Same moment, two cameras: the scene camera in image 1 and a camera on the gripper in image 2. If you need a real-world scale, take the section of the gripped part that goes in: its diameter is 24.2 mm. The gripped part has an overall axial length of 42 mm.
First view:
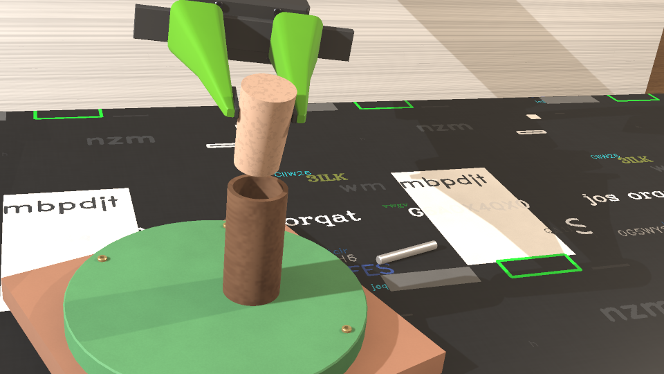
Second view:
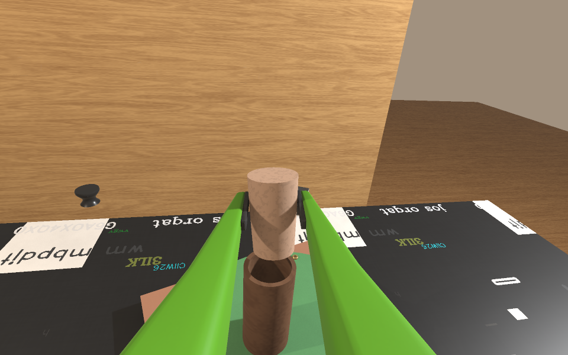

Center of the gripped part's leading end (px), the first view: [256, 163]
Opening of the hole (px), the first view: [258, 187]
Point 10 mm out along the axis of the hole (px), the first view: [259, 168]
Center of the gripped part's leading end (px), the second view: [273, 248]
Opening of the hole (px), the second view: [270, 265]
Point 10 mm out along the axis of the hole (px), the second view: [270, 252]
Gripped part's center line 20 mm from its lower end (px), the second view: [273, 214]
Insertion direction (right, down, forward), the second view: [-0.07, 0.89, 0.44]
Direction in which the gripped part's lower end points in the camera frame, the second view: [0.00, 0.96, 0.29]
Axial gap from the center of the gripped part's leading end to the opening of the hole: 13 mm
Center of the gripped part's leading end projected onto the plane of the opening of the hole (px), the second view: [272, 266]
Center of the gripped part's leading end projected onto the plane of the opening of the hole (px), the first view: [255, 186]

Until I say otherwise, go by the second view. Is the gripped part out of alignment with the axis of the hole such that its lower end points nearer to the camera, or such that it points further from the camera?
Nearer

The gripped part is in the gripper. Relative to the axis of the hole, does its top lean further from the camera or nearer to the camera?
Further

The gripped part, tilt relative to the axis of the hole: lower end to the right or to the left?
Right

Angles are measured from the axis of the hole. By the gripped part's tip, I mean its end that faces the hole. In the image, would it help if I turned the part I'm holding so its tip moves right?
No

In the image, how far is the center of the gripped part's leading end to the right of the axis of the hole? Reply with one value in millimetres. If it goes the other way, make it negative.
1
